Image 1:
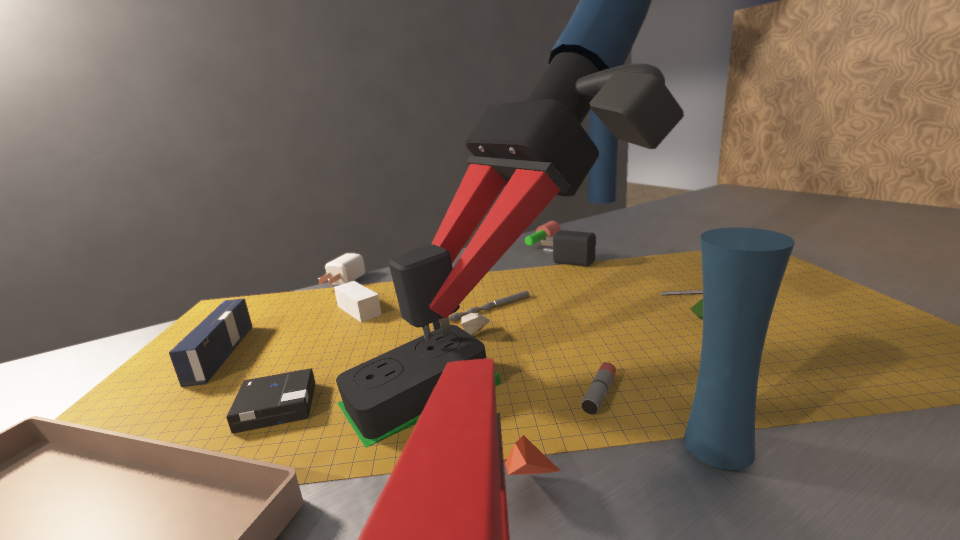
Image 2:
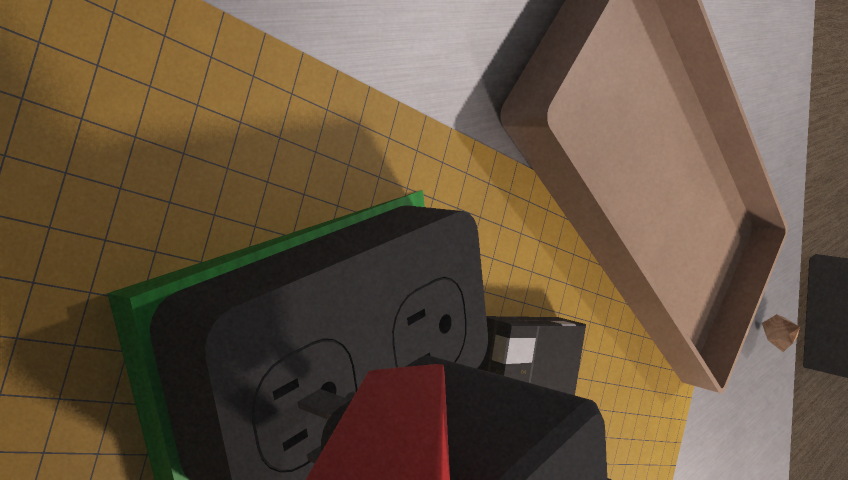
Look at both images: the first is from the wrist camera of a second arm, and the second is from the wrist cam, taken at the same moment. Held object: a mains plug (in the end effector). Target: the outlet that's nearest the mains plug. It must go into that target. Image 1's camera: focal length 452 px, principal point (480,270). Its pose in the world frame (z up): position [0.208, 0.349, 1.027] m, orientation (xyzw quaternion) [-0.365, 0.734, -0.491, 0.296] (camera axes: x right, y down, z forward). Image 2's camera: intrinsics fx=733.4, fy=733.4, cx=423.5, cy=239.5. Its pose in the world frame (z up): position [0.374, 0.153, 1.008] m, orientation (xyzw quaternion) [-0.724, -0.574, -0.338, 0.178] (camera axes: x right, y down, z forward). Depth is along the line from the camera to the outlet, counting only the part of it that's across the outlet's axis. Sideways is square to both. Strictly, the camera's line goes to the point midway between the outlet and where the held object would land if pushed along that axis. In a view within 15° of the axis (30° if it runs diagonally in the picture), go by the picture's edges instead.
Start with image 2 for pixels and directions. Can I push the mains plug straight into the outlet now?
Yes. It's lined up and straight, so slide it straight in.
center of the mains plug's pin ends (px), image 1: (436,335)
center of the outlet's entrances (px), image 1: (438,344)
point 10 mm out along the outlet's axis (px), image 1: (435,331)
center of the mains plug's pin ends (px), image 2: (330,413)
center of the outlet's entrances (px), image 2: (308,404)
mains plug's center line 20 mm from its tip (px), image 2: (396,438)
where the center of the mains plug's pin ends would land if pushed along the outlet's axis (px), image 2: (308,404)
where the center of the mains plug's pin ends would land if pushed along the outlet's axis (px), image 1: (438,344)
